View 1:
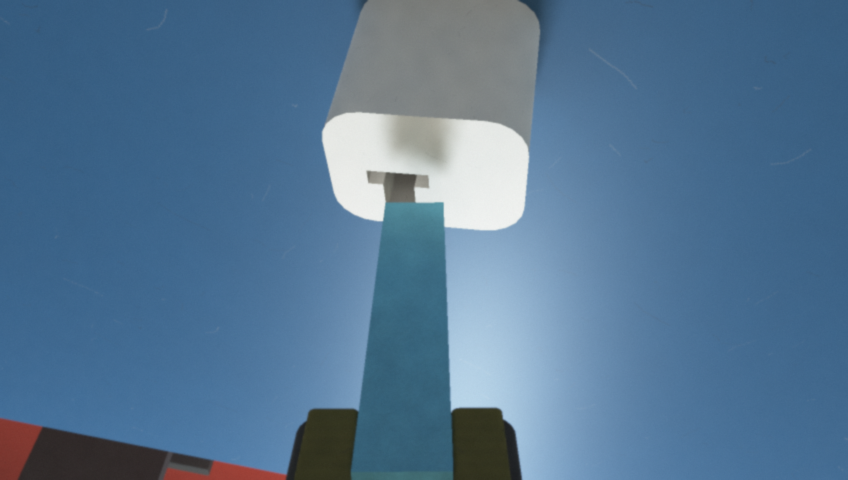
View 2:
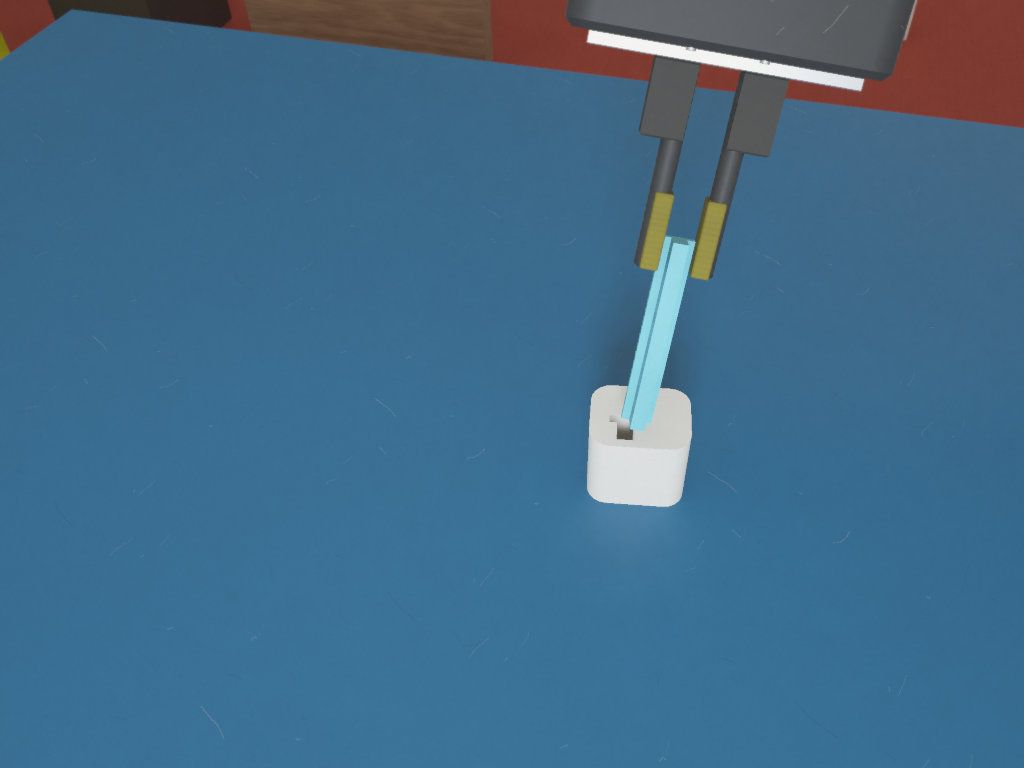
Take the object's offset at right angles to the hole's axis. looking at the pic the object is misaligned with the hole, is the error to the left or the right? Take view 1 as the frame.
to the right
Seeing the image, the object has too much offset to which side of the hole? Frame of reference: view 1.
The right
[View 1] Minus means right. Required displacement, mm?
6.5 mm
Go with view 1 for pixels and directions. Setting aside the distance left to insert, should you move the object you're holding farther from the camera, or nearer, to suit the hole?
Nearer
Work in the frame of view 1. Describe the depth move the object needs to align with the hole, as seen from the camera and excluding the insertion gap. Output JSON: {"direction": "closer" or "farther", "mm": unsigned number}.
{"direction": "closer", "mm": 3.5}
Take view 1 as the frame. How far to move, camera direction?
3.5 mm toward the camera.
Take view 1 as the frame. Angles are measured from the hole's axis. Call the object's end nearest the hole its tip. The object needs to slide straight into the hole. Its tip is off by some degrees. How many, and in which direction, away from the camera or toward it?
27 degrees, away from the camera.
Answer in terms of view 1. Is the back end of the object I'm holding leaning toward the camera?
Yes.
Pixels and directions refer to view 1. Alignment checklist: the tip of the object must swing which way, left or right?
right
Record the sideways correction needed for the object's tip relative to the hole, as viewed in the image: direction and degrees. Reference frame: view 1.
Right, 4°
